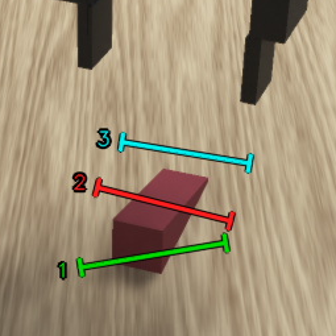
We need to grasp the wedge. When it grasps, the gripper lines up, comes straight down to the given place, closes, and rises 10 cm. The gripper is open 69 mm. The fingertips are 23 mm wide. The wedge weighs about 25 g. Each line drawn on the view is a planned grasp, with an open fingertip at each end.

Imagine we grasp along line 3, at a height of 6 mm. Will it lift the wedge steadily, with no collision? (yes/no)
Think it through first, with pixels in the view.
Open fingertips: (121, 142) and (249, 163)
Way in: clear.
Between the pads: nothing. They close 13 mm to the side of it.
Answer: no
